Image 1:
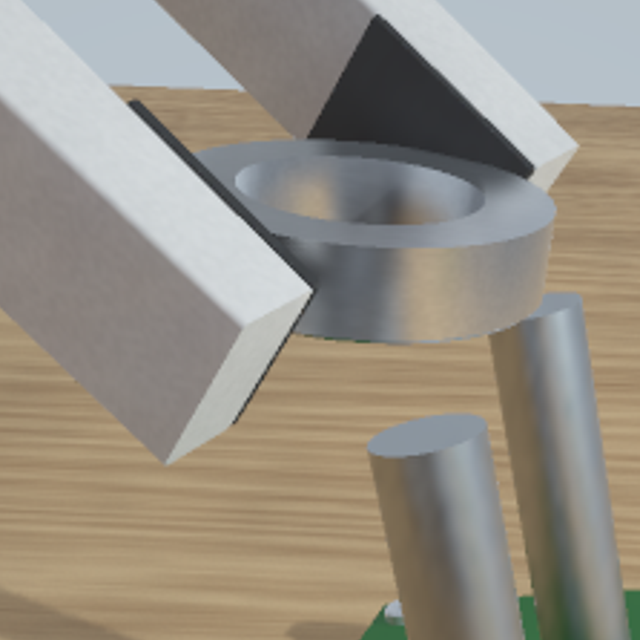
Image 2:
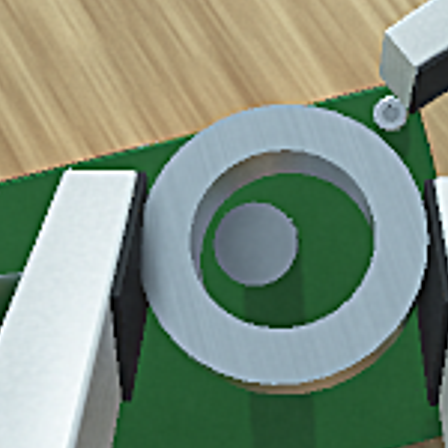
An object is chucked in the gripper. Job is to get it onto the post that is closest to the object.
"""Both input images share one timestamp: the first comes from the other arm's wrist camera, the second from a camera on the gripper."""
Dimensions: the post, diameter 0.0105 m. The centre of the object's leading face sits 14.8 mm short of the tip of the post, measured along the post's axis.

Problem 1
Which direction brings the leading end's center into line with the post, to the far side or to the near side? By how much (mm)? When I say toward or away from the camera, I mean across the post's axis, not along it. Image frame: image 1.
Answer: far side, 2.9 mm
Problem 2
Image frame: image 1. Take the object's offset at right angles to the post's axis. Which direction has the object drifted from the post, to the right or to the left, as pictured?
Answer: It has drifted to the left.
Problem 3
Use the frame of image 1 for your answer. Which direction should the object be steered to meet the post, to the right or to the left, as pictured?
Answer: It should be steered to the right.
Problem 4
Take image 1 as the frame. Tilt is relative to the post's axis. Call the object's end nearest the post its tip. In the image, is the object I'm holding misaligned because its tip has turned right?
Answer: No
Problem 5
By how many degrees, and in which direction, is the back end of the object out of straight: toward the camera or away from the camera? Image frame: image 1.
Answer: 7°, toward the camera
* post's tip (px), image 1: (426, 434)
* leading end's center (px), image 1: (352, 277)
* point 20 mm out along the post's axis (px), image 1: (379, 196)
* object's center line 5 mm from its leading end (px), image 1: (358, 214)
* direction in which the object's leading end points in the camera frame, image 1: [-0.07, 0.84, 0.54]
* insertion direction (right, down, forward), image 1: [0.21, 0.88, 0.43]
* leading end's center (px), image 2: (287, 254)
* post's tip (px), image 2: (255, 243)
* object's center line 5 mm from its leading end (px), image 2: (283, 241)
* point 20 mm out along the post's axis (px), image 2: (245, 245)
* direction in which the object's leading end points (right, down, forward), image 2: [0.04, 0.41, 0.91]
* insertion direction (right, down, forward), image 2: [-0.02, 0.12, 0.99]
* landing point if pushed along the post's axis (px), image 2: (289, 252)
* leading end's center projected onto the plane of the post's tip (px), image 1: (389, 453)
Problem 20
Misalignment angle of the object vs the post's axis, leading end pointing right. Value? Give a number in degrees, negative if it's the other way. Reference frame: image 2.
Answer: 4
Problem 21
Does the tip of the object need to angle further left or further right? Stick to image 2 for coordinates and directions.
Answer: Further left
